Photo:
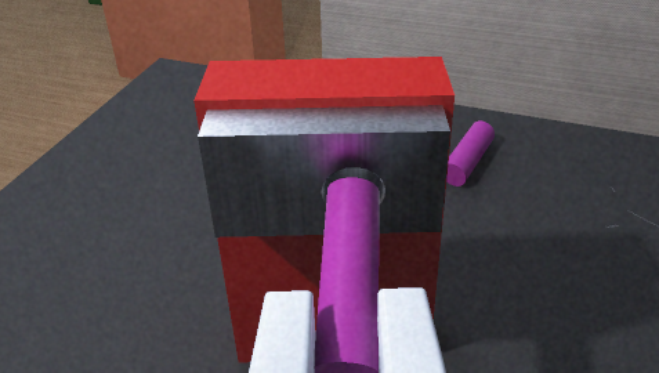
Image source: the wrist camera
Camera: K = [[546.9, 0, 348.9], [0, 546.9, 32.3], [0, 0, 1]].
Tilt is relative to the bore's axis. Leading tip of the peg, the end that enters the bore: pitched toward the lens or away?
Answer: Toward the lens
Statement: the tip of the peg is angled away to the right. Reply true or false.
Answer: true
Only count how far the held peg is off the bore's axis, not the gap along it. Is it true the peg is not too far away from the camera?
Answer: Yes
